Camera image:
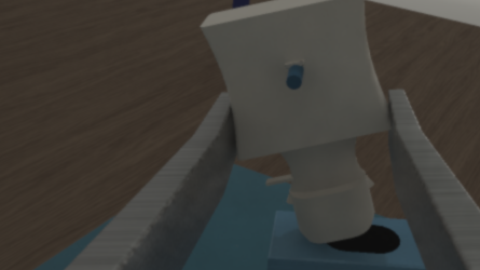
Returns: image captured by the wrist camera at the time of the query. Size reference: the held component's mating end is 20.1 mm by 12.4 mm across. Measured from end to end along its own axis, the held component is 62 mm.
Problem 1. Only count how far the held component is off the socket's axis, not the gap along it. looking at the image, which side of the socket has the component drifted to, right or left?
left
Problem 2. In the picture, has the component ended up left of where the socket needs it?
Yes
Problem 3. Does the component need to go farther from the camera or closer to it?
Farther from the camera, by 1.0 mm.
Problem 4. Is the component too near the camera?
Yes
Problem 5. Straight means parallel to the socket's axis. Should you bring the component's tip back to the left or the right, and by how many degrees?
The left, 17°
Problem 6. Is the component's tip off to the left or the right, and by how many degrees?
The right, 17°
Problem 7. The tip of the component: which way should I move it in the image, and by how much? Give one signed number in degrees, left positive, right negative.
17°
